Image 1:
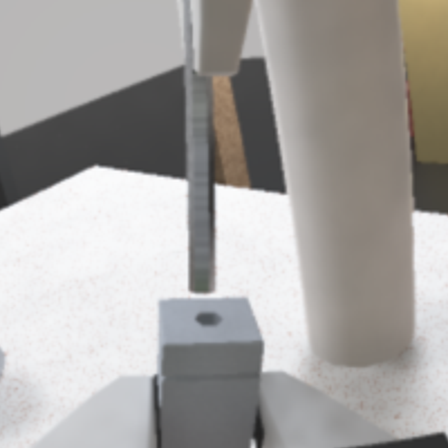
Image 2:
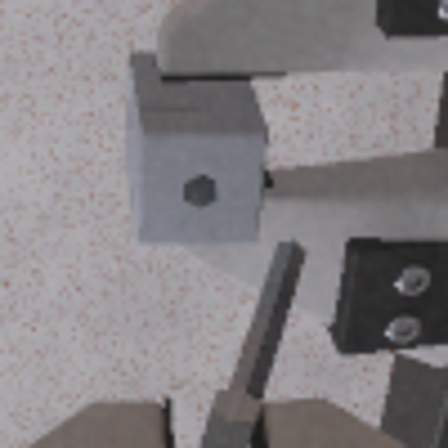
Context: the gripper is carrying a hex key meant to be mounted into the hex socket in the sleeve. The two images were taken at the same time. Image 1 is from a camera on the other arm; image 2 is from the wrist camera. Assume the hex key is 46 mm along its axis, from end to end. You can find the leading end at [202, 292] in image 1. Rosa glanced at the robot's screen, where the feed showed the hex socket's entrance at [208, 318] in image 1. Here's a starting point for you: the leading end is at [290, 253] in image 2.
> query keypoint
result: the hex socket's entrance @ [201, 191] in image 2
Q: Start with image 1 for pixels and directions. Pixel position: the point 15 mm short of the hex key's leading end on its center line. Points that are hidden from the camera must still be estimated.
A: [201, 180]
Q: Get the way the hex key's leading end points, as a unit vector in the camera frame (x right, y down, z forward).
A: [0.01, 0.99, -0.15]
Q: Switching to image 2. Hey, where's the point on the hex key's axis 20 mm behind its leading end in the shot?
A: [255, 364]
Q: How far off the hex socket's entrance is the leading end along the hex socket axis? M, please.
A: 0.010 m
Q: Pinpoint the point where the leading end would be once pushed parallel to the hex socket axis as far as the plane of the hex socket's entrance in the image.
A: [275, 207]
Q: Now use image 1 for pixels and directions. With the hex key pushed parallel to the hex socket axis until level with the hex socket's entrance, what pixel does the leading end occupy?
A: [198, 351]
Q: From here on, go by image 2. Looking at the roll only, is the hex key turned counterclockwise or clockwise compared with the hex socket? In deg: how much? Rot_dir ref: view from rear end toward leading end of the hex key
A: Can't tell exactly from this view: somewhere between 20.0° clockwise and 11.0° counterclockwise. I'd look again from closer, or from another side.
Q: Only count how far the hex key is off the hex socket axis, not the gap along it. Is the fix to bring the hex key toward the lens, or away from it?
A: Toward the lens, 5 mm.
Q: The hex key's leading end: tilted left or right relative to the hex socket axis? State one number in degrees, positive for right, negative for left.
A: 18.9
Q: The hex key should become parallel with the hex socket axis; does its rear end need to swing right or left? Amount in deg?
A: 18.9° right
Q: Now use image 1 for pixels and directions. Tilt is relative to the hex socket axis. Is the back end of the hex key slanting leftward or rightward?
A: It slants leftward.
